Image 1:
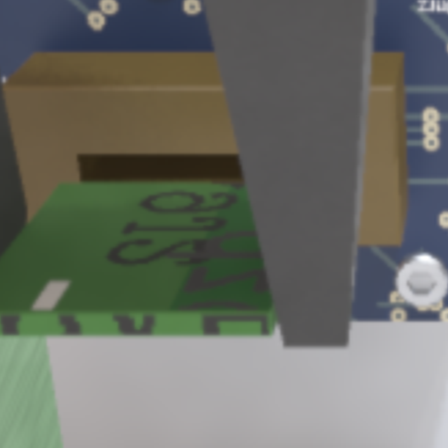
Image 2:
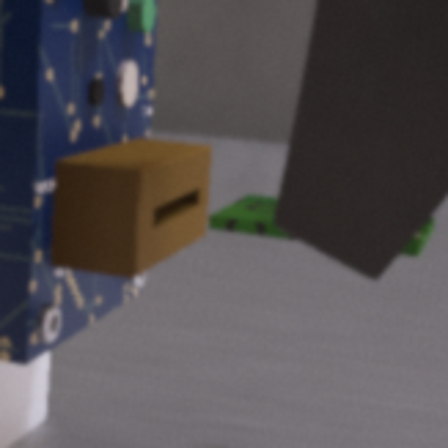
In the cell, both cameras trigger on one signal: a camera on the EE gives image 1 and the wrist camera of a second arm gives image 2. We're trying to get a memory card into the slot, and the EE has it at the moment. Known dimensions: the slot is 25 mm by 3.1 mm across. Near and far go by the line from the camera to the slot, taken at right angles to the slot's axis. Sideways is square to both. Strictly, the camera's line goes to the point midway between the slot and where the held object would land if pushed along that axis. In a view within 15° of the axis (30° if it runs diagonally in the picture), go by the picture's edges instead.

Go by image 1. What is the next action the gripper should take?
It's lined up and straight, so guide it straight in.
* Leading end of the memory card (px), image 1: (189, 192)
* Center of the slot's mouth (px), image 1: (204, 169)
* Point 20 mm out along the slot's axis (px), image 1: (167, 239)
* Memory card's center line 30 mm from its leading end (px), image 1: (120, 315)
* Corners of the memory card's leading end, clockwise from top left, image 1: (60, 181), (315, 182), (317, 203), (63, 203)
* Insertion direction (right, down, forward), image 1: [0.00, -0.50, 0.87]
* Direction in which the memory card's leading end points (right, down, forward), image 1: [0.00, -0.49, 0.87]
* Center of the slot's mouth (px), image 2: (177, 206)
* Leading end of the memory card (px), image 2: (229, 210)
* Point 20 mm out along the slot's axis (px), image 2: (298, 222)
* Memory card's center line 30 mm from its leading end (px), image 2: (415, 234)
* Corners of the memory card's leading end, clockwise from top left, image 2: (209, 215), (247, 194), (246, 206), (208, 228)
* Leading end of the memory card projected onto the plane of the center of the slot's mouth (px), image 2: (178, 204)
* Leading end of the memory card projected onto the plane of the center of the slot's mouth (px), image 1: (204, 164)
